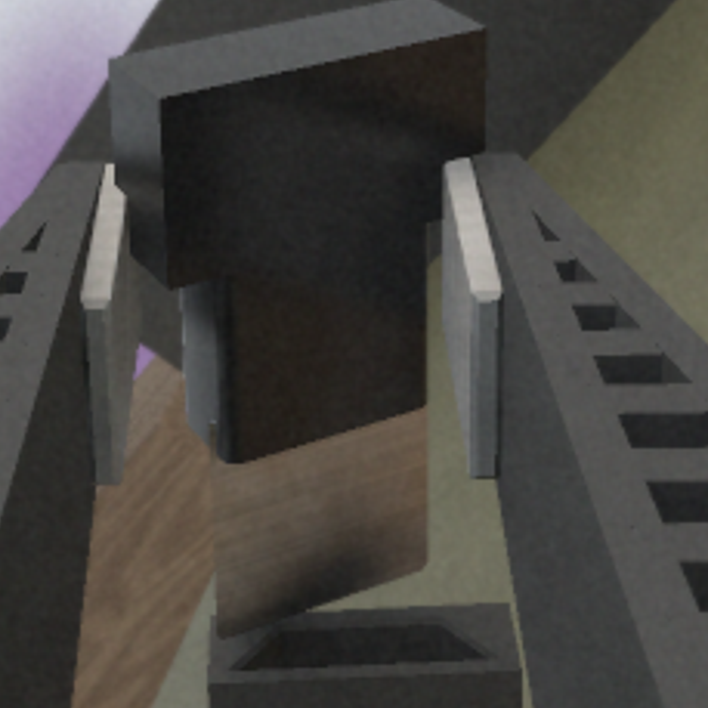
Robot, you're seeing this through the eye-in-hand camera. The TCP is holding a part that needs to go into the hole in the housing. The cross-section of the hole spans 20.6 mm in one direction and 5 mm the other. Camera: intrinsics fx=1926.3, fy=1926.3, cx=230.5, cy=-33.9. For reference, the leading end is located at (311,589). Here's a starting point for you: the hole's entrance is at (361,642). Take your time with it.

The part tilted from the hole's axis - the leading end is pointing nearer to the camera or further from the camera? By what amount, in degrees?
0.6° further

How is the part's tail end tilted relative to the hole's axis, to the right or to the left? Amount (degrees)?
2.0° right

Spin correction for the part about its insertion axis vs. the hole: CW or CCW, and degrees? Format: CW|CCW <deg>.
CW 27.6

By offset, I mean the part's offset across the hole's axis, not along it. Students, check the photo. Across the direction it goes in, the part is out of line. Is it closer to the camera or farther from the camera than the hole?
Farther
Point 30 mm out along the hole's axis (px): (343,315)
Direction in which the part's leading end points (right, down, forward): [0.03, 0.95, 0.31]
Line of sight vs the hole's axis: 52.9°
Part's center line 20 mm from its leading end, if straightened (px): (298,380)
